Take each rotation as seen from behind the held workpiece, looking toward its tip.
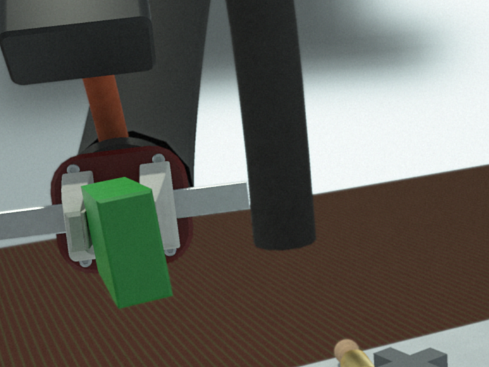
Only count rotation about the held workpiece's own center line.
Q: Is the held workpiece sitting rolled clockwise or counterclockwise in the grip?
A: Clockwise
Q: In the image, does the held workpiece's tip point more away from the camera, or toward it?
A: Toward
